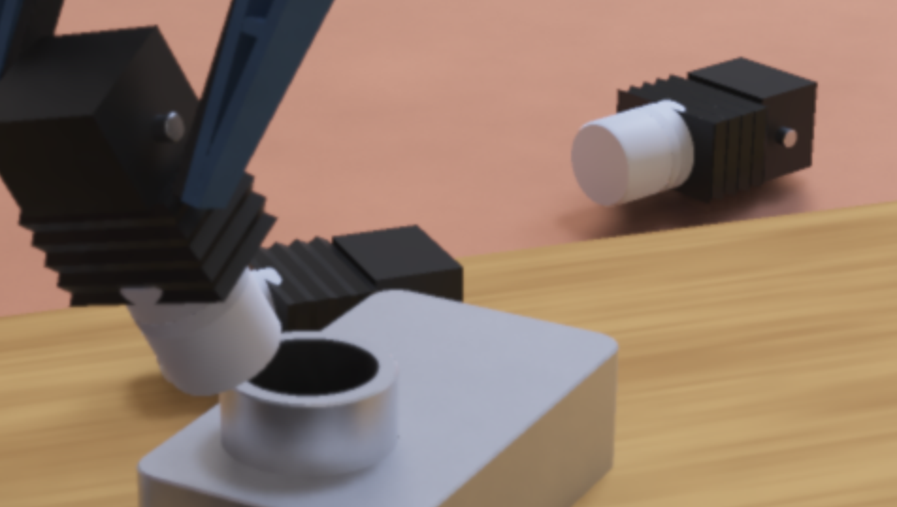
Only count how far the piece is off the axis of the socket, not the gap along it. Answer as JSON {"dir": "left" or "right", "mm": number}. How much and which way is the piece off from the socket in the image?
{"dir": "left", "mm": 13}

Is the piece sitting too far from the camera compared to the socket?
No

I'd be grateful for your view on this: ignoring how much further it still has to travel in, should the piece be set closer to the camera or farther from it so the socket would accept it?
farther

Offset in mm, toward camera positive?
14 mm

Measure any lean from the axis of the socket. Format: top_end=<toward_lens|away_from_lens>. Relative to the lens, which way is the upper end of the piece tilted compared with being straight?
top_end=toward_lens

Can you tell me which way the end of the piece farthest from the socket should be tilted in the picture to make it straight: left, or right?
Right

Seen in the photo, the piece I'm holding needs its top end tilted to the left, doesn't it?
No

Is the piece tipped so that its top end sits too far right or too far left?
left
